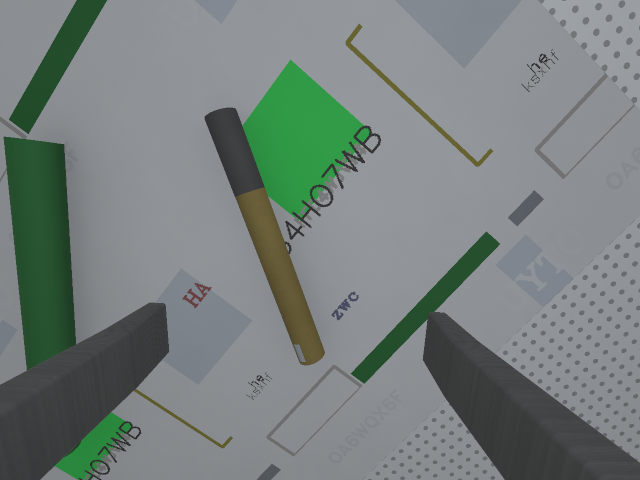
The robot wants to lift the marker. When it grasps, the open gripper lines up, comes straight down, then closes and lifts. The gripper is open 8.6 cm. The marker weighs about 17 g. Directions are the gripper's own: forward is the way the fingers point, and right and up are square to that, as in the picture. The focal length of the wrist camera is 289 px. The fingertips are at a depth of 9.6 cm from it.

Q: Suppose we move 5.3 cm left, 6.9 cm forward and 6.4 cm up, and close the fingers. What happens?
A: It's held firmly, and lifts cleanly.

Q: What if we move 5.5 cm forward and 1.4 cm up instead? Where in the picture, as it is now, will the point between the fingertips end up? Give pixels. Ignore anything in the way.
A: (305, 251)

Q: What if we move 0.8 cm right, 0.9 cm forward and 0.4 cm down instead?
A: (319, 330)
